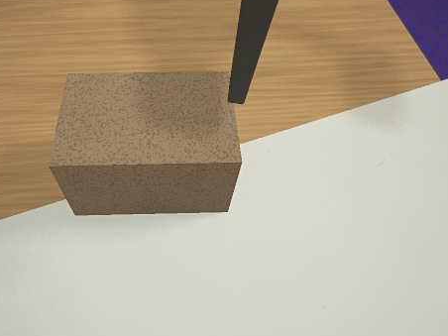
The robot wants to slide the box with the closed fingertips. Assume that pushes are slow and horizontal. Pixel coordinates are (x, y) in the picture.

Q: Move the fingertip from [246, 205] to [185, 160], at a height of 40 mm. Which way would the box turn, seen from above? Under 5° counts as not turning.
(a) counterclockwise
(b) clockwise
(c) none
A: a
